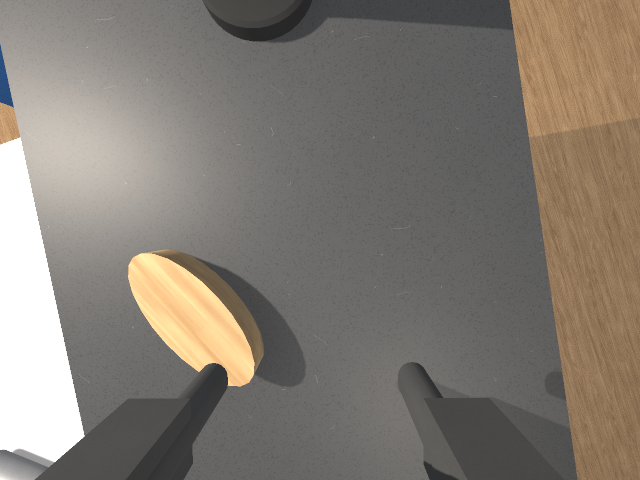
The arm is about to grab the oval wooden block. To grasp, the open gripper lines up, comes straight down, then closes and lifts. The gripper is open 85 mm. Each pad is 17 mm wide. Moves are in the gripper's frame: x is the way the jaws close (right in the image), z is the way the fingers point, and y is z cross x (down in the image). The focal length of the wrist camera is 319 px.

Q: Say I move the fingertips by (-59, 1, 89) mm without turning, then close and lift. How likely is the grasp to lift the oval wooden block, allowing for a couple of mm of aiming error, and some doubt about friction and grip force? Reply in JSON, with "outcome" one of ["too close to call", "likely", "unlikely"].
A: {"outcome": "unlikely"}

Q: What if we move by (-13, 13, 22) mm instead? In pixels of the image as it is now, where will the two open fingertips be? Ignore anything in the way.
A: (218, 383) and (366, 383)

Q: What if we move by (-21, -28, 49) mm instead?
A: (218, 301) and (348, 299)

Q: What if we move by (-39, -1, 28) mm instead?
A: (177, 354) and (320, 353)

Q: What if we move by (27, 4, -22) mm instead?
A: (273, 412) and (473, 413)
